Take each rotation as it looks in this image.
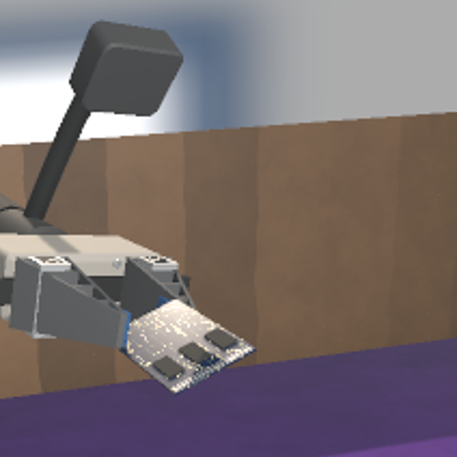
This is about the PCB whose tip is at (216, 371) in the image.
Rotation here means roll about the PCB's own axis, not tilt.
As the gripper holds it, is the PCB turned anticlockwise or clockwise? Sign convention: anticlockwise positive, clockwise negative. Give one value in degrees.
+26.7
